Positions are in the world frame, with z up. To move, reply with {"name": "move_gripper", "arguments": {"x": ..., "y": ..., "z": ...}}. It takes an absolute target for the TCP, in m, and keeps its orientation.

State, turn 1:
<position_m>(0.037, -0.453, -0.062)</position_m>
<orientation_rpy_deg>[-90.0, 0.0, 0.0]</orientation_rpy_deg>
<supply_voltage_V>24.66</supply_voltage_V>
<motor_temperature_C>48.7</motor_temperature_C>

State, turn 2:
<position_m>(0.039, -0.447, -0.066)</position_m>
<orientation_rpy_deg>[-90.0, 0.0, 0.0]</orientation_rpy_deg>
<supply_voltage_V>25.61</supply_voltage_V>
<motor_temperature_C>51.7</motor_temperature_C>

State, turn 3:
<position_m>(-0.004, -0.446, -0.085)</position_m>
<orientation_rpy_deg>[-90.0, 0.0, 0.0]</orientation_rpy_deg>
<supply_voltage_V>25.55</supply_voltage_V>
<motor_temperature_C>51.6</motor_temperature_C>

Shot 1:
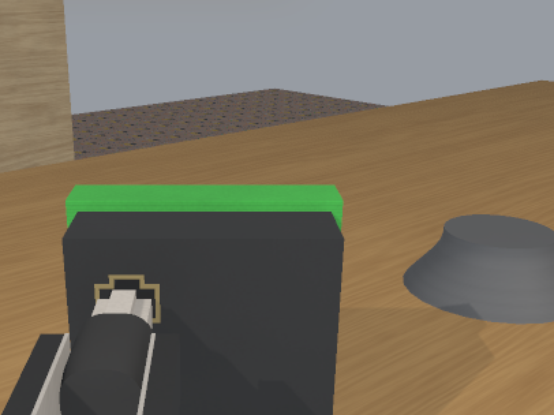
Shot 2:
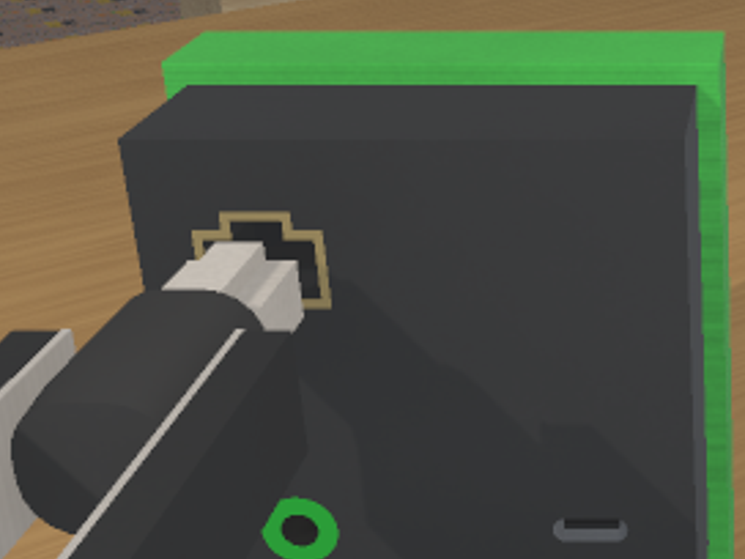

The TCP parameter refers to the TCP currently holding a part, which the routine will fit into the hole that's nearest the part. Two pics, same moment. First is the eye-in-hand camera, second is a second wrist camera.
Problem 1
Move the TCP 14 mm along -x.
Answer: {"name": "move_gripper", "arguments": {"x": -0.018, "y": -0.446, "z": -0.085}}
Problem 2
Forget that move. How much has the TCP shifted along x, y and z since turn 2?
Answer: (-0.043, 0.001, -0.019)
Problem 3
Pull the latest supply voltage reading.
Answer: 25.55 V
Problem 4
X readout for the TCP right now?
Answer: -0.004
